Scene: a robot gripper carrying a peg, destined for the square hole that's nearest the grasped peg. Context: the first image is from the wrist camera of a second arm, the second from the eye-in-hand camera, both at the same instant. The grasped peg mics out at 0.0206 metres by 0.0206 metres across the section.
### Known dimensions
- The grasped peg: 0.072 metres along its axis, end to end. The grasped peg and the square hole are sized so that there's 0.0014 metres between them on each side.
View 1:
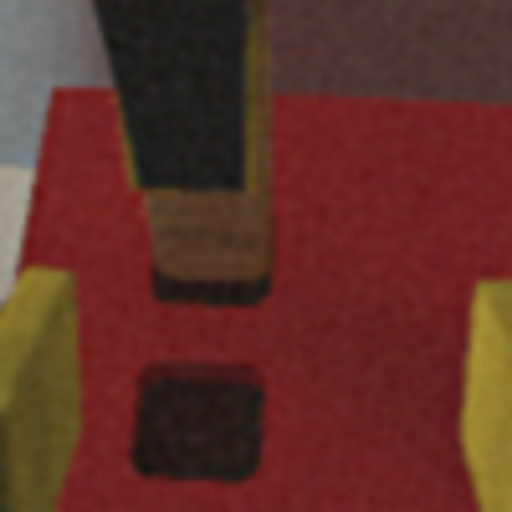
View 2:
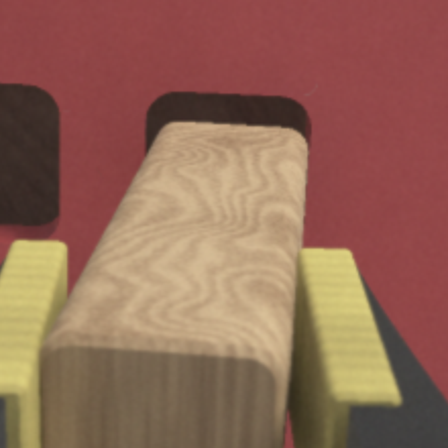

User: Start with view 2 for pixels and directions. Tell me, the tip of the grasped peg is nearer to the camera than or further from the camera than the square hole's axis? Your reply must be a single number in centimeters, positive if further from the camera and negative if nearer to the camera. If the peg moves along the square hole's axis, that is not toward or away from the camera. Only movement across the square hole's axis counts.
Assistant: +0.10
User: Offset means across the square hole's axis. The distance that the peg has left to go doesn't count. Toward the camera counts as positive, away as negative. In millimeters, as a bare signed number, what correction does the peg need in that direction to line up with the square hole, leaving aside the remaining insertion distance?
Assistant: 1.0
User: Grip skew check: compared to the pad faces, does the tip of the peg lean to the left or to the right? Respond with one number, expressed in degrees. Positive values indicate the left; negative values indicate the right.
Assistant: -6.4
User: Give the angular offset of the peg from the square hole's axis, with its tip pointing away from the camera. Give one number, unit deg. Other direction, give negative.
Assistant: +1.0
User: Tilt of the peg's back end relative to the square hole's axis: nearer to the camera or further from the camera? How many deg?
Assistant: 1.0° nearer
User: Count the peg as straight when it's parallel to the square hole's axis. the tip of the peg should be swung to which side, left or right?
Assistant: left
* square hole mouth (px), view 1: (212, 253)
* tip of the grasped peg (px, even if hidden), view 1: (215, 230)
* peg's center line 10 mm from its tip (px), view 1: (213, 204)
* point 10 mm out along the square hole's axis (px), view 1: (209, 224)
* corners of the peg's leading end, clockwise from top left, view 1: (168, 184), (268, 187), (264, 278), (161, 275)
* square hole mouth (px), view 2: (225, 174)
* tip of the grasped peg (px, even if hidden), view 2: (230, 196)
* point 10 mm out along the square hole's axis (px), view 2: (227, 196)
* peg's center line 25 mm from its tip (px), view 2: (212, 259)
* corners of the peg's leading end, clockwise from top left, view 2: (162, 124), (303, 133), (295, 266), (159, 257)
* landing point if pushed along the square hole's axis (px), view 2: (228, 181)
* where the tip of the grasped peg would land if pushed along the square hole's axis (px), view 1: (217, 251)
